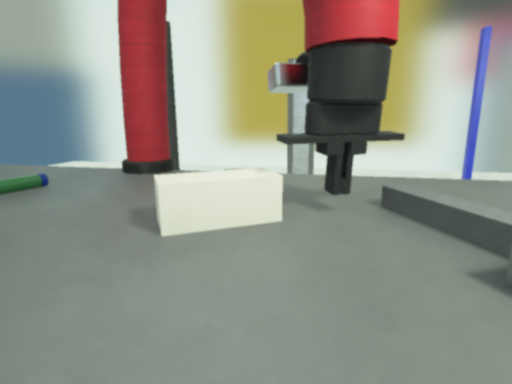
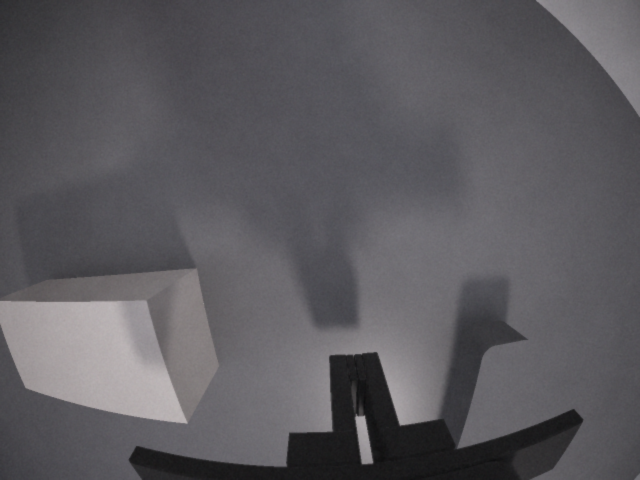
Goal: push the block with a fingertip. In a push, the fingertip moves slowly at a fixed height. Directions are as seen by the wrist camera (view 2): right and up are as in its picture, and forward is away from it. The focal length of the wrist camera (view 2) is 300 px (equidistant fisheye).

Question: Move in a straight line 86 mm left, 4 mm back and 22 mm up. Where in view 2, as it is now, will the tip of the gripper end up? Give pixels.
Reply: (130, 310)

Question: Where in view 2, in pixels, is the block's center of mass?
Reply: (93, 337)

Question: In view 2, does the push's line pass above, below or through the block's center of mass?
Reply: Above it

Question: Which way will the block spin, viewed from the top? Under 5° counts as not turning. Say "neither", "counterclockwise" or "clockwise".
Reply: counterclockwise
